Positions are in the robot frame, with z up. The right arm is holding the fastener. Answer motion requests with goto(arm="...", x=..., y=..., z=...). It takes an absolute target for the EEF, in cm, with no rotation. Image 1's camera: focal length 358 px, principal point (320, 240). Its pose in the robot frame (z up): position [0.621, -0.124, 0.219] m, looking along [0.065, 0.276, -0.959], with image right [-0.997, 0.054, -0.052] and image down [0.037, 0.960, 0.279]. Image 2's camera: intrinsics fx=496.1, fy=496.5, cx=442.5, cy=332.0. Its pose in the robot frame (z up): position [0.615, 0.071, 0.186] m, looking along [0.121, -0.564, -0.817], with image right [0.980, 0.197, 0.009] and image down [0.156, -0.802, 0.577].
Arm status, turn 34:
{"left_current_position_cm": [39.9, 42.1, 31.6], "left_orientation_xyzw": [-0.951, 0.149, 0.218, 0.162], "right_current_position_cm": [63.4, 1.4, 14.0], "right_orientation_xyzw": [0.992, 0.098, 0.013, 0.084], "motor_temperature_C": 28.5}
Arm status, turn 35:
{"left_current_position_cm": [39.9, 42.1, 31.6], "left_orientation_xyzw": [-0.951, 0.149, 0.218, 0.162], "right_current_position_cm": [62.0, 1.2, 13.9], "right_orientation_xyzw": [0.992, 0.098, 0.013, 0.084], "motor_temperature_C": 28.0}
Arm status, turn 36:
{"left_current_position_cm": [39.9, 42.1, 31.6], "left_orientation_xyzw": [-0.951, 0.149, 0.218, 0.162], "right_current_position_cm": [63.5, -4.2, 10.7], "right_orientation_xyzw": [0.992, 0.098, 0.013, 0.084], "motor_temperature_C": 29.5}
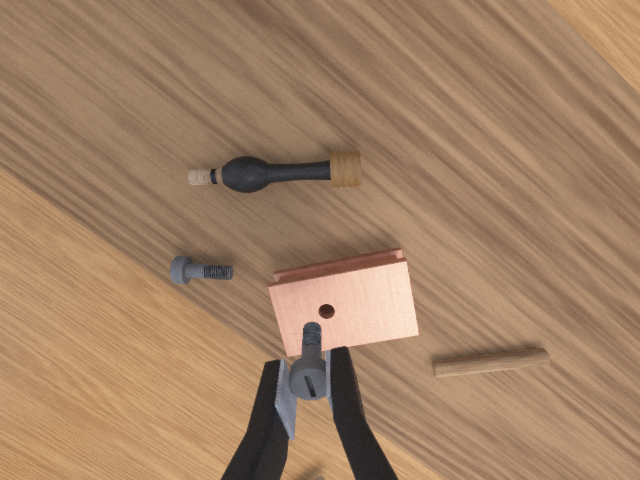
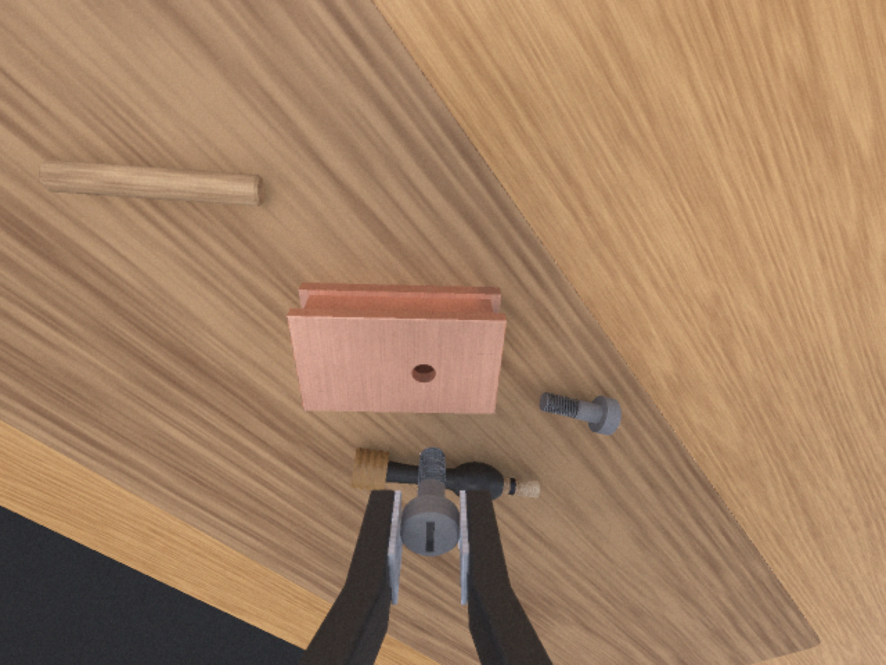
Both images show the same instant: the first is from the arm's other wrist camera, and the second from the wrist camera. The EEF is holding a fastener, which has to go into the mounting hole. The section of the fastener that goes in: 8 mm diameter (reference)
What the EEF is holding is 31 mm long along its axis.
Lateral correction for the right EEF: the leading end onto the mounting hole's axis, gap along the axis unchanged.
goto(arm="right", x=63.0, y=-3.5, z=10.7)
